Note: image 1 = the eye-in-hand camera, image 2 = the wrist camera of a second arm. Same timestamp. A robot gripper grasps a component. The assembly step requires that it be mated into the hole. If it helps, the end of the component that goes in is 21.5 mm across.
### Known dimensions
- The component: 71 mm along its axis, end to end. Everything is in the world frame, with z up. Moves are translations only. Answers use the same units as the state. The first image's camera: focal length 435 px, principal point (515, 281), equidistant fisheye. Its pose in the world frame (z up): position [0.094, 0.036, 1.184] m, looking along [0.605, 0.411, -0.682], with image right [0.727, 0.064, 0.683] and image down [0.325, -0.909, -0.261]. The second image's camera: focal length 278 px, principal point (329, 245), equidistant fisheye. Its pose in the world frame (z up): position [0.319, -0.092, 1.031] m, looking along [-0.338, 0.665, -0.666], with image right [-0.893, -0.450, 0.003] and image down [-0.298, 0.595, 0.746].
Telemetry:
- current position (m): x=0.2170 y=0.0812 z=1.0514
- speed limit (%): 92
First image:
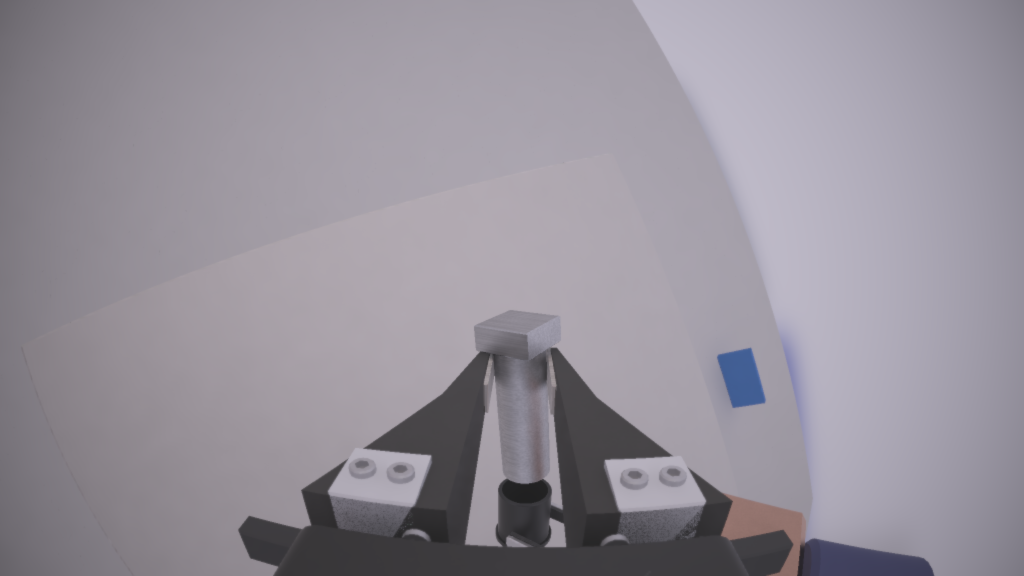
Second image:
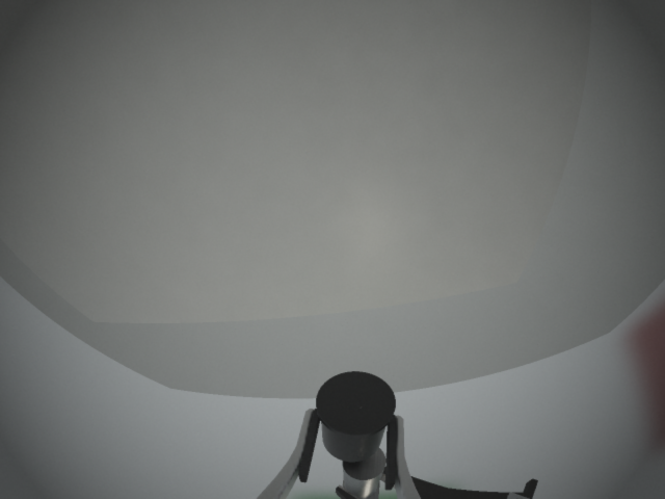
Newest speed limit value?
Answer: 92%
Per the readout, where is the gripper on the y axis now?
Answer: 0.0812
